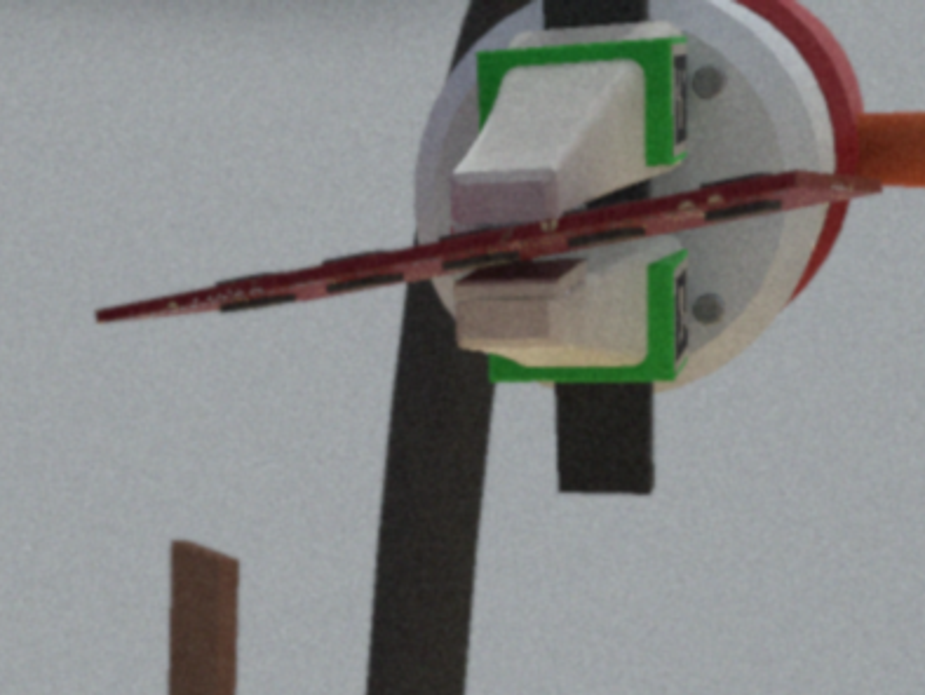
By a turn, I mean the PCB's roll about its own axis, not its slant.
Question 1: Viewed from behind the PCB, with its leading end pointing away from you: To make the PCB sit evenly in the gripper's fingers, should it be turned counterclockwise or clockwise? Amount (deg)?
9.4 degrees counterclockwise

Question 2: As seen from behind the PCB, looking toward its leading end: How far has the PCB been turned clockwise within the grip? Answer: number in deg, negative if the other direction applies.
9.4

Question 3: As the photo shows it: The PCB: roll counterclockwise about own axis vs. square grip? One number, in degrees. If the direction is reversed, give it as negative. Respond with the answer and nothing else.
9.4

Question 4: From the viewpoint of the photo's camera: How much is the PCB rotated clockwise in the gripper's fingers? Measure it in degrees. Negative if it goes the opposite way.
-9.4
